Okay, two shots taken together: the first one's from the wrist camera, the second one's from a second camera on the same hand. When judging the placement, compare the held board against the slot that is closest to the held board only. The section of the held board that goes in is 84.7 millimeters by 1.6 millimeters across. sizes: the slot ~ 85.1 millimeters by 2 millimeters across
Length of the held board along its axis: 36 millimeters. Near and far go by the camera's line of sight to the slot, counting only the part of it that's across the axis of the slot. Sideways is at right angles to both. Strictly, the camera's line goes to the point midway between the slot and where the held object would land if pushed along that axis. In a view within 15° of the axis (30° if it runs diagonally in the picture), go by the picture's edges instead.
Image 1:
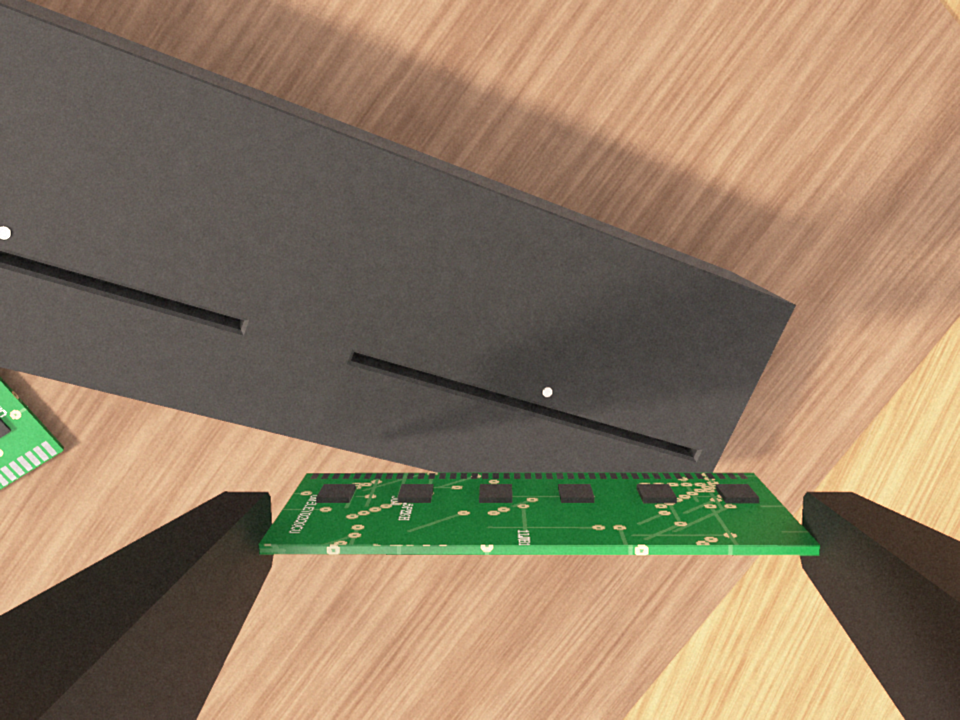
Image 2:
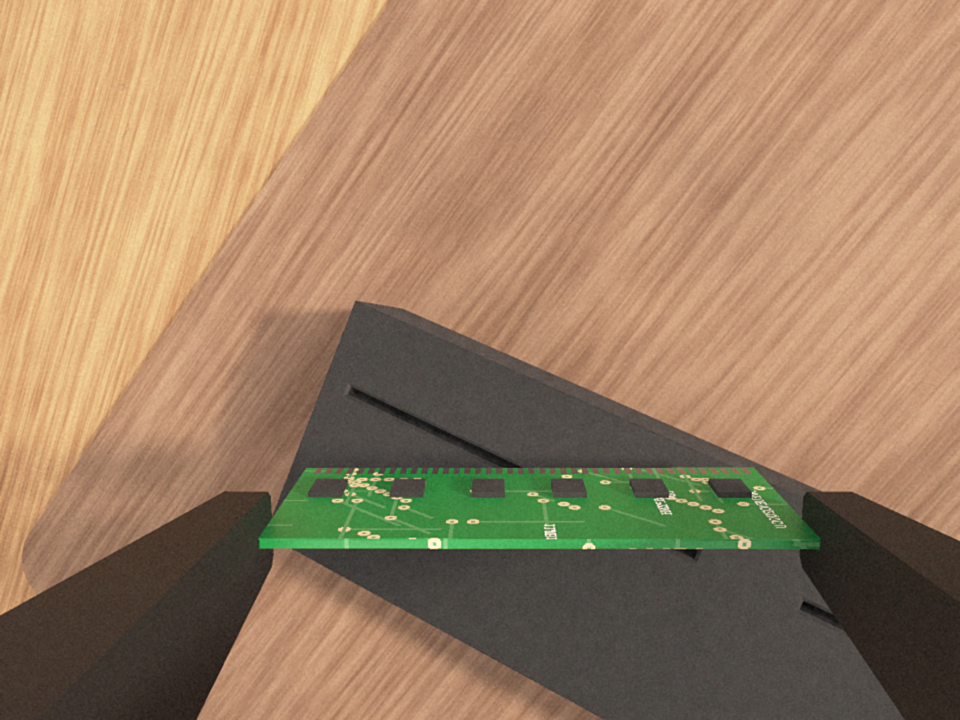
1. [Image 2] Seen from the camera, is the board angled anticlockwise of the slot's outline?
Yes
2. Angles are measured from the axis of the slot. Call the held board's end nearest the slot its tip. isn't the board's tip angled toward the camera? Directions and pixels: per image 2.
no
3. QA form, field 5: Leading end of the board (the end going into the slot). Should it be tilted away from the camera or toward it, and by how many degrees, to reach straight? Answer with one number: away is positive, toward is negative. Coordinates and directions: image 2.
-11°
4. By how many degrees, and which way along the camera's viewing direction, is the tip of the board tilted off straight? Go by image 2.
11° away from the camera
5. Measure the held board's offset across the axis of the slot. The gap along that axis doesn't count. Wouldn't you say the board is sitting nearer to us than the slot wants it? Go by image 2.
Yes
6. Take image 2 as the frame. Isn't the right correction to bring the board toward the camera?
No
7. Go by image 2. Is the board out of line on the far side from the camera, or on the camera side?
On the camera side, 10.2 mm.
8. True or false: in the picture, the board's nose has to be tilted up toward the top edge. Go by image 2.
False
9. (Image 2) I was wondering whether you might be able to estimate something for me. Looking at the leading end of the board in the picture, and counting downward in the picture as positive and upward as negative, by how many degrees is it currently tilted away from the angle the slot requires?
-17°
